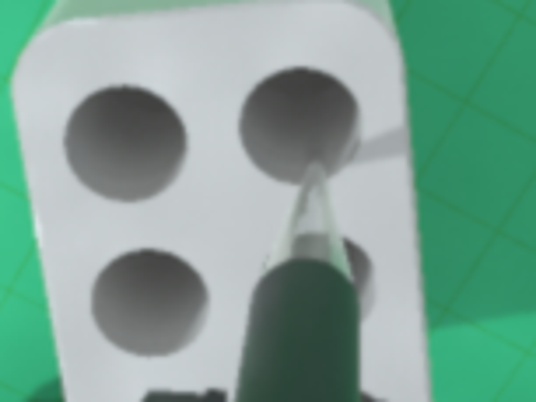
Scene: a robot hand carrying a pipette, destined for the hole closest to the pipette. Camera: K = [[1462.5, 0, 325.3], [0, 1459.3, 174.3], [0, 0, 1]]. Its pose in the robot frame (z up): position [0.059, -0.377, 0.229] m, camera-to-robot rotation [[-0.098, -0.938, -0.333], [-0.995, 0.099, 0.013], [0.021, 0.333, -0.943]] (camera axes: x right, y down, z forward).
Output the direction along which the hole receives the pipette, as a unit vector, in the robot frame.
[0.00, 0.00, -1.00]
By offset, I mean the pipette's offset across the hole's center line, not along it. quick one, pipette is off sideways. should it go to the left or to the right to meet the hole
to the left
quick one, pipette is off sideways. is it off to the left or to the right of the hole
to the right
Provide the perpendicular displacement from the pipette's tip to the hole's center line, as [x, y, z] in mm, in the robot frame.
[5.7, 1.5, 0.0]
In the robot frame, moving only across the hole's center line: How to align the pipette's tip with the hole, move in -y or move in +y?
+y
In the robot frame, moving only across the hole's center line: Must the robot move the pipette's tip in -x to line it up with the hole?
no
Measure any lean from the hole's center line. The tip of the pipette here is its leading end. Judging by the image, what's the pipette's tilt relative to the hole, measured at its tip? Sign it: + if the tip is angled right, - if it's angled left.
2.4°
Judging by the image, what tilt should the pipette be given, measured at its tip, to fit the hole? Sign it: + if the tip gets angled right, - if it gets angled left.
-2.4°
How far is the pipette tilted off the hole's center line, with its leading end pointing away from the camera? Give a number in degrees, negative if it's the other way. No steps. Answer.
-0.5
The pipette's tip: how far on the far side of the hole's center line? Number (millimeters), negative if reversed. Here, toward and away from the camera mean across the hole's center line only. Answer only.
5.6
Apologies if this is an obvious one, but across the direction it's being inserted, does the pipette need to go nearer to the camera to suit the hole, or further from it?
nearer
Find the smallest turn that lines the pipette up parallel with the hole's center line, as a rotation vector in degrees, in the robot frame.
[2, 0, 0]
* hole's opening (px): [300, 126]
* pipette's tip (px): [316, 170]
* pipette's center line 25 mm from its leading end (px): [310, 241]
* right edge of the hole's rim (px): [363, 125]
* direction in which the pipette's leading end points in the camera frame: [0.02, -0.34, 0.94]
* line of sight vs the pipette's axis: 19.9°
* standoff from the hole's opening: 1.8 mm
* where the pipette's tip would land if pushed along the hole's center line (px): [316, 165]
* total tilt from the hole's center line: 2.5°
